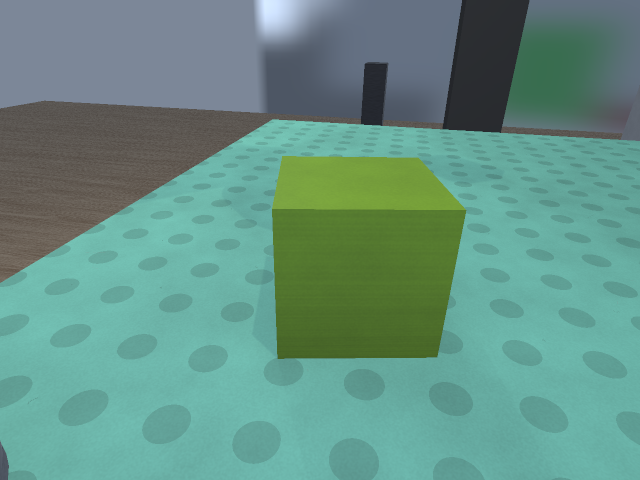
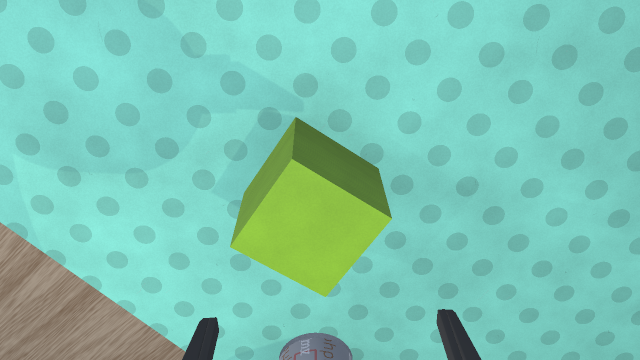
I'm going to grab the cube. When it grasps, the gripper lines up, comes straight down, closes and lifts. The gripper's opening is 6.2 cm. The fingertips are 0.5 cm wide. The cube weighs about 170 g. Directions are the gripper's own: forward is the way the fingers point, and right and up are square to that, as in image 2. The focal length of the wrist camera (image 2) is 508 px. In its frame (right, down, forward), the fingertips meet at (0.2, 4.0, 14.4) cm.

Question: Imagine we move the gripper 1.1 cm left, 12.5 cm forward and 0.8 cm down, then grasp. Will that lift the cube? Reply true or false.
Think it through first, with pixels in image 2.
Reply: Open fingertips: (240, 165) and (361, 161)
Their height above the table: 3.1 cm
Way in: clear.
The fingers overlap it by 2.6 cm from their tips.
They meet a corner or a slope.
That's too steep for friction to hold.
Answer: false

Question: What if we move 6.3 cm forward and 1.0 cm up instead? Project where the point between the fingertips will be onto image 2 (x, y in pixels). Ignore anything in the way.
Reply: (322, 186)

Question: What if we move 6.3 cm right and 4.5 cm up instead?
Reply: (579, 169)
